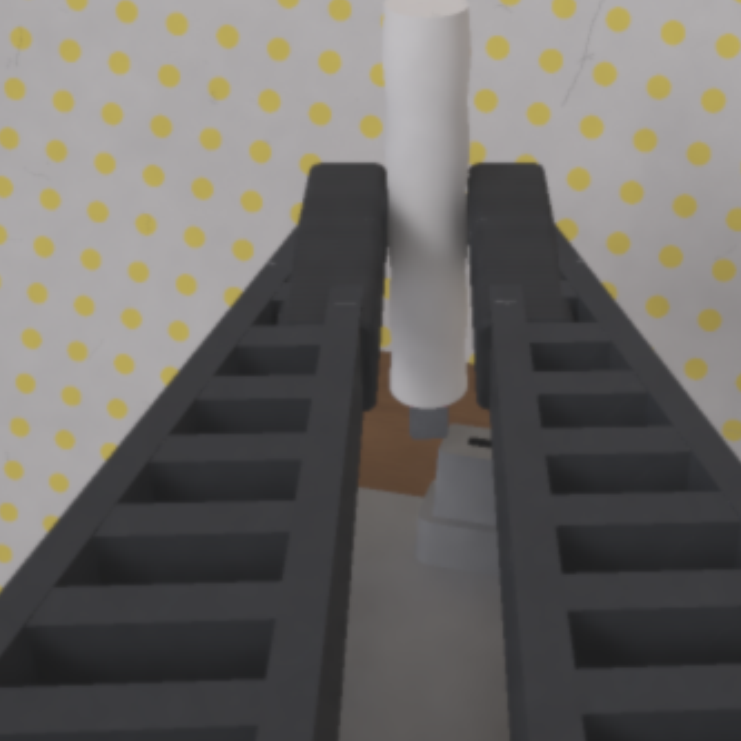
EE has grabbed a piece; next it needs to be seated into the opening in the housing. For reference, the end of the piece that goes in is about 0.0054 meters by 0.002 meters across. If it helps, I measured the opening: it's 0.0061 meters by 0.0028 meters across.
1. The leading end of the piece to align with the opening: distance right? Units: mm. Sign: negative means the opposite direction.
8.5
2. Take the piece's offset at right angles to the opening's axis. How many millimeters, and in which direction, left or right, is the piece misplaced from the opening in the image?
8.5 mm, left
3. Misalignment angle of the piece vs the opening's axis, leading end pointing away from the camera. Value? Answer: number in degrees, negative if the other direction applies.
14
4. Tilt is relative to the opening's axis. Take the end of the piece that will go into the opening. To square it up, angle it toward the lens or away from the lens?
Toward the lens
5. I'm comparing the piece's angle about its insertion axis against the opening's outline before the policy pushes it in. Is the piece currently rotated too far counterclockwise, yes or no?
Yes.
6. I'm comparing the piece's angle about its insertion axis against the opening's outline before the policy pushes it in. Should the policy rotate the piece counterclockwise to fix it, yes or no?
No.
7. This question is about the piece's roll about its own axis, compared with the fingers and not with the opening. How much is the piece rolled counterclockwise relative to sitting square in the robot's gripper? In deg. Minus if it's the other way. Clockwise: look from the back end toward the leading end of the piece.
0
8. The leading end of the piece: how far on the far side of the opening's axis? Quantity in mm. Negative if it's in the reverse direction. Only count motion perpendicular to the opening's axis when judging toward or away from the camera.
-1.0
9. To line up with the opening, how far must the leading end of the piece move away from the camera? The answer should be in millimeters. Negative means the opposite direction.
1.0
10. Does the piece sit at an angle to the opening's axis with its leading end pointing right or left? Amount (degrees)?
4° right
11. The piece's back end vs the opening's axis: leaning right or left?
left
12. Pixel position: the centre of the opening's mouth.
(489, 443)
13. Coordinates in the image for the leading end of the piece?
(429, 434)
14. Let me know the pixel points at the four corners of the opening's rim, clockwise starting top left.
(469, 436), (512, 442), (509, 451), (466, 444)
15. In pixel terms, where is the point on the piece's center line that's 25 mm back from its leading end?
(428, 281)
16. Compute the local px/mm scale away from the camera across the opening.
3.1
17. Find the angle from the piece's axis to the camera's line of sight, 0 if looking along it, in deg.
51
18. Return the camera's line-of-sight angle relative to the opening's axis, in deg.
65
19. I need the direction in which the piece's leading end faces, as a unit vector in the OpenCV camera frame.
[-0.03, 0.89, 0.46]
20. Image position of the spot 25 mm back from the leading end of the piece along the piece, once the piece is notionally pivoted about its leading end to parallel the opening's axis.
(444, 262)
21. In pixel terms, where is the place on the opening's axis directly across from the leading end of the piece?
(490, 437)
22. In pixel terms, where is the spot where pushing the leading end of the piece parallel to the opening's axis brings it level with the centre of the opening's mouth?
(428, 441)
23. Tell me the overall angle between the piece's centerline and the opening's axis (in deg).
15
